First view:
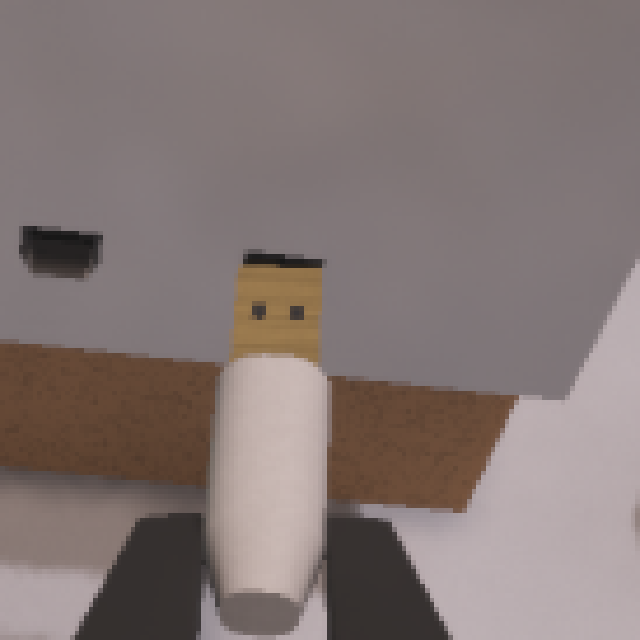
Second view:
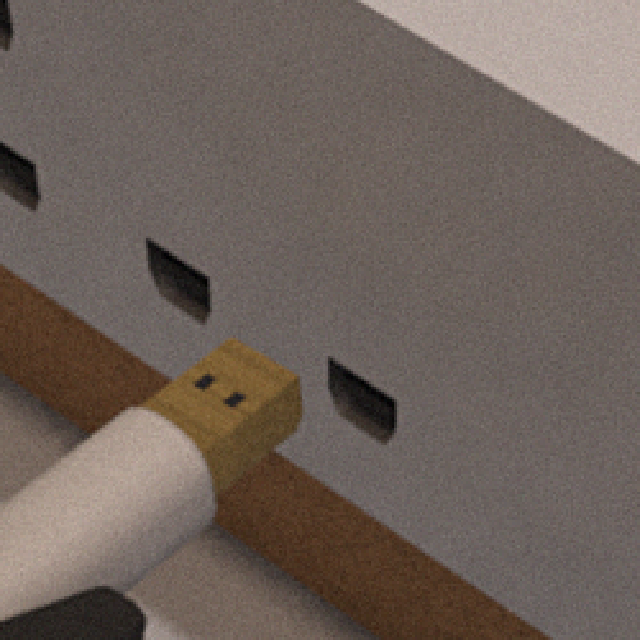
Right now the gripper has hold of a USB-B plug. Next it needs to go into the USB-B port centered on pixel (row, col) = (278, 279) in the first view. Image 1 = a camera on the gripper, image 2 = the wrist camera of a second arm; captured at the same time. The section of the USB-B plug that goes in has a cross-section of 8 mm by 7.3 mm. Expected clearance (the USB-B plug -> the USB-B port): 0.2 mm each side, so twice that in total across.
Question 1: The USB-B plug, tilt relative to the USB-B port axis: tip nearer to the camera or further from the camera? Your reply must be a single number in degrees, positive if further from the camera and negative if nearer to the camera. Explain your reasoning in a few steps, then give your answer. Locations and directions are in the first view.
If it were straight, the USB-B plug would be seen about 51° from end-on
It's seen about 49° from end-on
Its tail end leans 51 - 49 = 2° nearer to the camera, so its tip points further from the camera
Answer: 2
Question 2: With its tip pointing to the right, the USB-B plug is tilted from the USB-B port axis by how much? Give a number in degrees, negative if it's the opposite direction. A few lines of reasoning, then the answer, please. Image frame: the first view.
Tip at (280, 290)
30 mm back along its center line: (262, 563)
If it were straight, that would be at (271, 568)
The difference has a component of 9.1 px to the left
At about 11.85 px/mm, that's 9.1 / 11.85 = 0.8 mm
Its tail end leans asin(0.8 / 30) = 2° that way, so its tip points to the right
Answer: 2
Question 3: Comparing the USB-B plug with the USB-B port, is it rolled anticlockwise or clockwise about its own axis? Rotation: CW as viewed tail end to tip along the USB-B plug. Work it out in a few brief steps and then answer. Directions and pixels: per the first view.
Across its tip, its midline runs from (238, 288) to (321, 292)
Matched to the USB-B port, that would run from (238, 285) to (321, 296)
So it's rolled about 8° anticlockwise
Answer: Anticlockwise
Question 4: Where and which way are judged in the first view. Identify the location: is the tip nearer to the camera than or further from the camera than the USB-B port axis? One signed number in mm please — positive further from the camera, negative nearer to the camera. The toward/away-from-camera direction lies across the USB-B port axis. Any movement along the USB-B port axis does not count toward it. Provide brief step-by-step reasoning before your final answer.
The first view: tip at (280, 290), USB-B port at (279, 278)
The second view: tip at (271, 385), USB-B port at (361, 404)
Let g be the gap along the axis, d the offset away from the first view's camera, and s the offset to the right in the first view
s ≈ 0.1 mm
In the first view it looks 1.1 mm out along the axis: 0.77 g + 0.64 d = 1.1
In the second view it looks -6.5 mm across the axis (down is positive): 0.58 d + 0.82 s = -6.5
Solving: g = 10.9 mm, d = -11.3 mm
Answer: -11.3
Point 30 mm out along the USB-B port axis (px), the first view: (271, 526)
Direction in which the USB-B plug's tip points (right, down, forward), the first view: [0.05, -0.79, 0.61]
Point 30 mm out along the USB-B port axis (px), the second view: (139, 605)
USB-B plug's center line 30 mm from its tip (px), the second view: (13, 590)
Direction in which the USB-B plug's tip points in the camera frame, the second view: [0.64, -0.60, 0.48]
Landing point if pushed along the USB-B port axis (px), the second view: (351, 316)
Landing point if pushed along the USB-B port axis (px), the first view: (282, 206)
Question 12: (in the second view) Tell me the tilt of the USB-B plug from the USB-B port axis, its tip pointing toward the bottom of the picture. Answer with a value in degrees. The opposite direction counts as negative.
2
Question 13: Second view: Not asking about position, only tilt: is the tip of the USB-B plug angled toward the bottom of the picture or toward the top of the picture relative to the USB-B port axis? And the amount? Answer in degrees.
Down, 2°
